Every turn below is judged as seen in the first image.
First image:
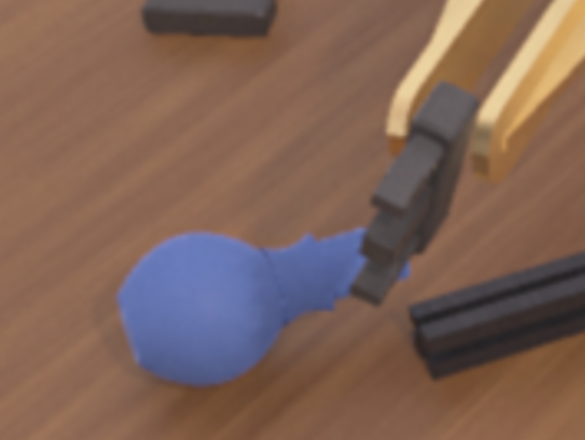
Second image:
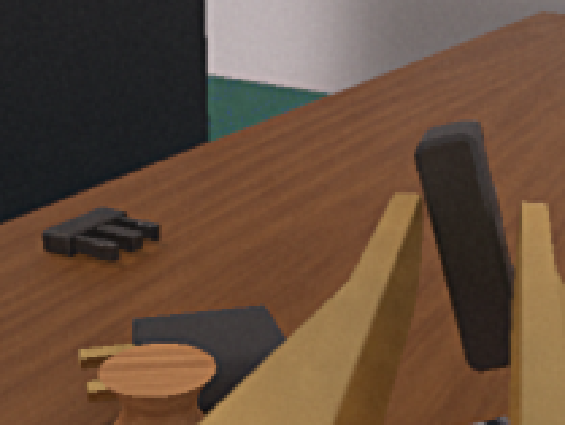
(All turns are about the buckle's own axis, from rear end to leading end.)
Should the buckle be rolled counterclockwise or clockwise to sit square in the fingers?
Counterclockwise
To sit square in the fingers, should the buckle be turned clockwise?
No
